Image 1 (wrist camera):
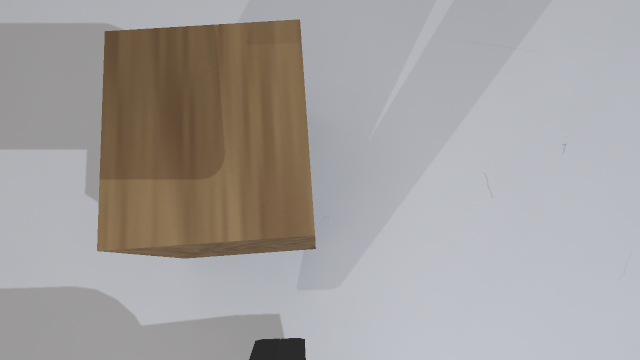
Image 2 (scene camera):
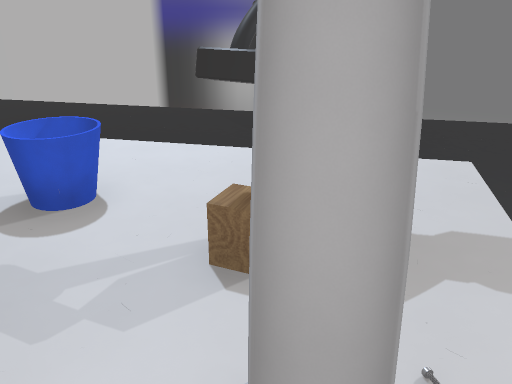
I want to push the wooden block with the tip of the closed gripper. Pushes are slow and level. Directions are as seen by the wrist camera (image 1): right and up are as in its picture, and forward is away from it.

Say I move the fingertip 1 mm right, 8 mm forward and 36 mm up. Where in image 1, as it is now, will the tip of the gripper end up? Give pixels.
(286, 208)

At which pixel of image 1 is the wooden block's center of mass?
(231, 161)

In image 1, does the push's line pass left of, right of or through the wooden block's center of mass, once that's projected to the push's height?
Right of it

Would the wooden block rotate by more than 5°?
Yes.
